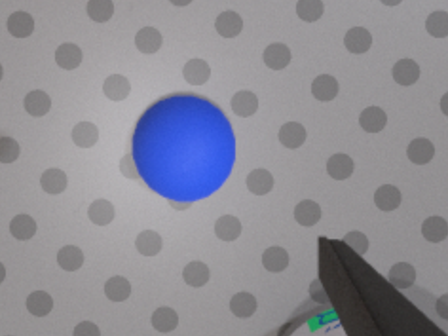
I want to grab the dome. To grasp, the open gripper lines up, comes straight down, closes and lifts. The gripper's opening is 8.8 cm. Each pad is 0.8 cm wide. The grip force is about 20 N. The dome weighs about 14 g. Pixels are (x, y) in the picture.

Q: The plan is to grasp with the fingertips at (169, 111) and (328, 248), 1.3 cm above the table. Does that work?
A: No
